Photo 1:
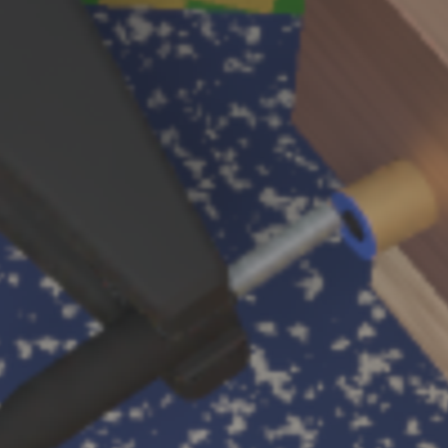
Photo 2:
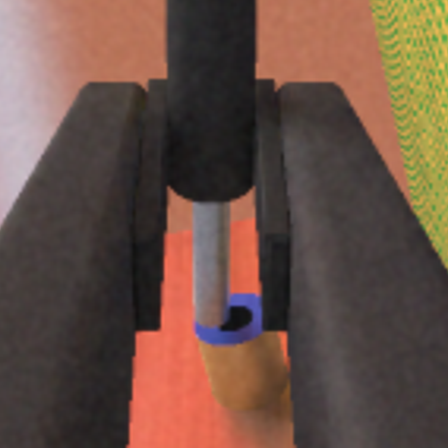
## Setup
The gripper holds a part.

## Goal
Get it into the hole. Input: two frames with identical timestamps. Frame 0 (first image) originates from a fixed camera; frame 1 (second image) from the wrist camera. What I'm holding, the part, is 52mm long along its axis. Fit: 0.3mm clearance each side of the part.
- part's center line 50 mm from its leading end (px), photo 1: (3, 440)
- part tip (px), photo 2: (211, 320)
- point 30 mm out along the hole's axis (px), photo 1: (153, 336)
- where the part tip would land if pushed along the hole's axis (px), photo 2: (214, 331)
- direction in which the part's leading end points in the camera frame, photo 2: [0.00, 0.88, 0.48]
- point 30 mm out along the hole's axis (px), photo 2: (172, 85)
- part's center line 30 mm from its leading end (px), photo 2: (211, 77)
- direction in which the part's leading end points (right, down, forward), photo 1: [0.83, -0.53, 0.19]
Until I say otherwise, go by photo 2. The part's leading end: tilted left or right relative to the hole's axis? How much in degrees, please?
left, 12°
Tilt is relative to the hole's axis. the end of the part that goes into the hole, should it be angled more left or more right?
right
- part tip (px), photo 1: (337, 211)
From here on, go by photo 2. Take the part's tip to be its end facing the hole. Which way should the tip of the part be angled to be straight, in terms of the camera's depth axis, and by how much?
Toward the camera, 2°
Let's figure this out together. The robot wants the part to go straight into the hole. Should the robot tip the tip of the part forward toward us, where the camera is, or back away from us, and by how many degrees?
Forward toward us, 2 degrees.
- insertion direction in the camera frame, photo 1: [0.84, -0.40, 0.36]
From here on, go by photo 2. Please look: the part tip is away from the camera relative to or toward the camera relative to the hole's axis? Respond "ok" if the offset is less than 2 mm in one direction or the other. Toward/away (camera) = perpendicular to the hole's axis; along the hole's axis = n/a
ok
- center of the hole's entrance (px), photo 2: (233, 318)
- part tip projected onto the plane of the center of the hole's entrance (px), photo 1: (347, 206)
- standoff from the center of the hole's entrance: 0.16 cm
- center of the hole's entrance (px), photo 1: (353, 225)
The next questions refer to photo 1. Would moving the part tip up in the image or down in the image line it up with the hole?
down
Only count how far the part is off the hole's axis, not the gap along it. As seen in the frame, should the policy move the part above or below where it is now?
Below
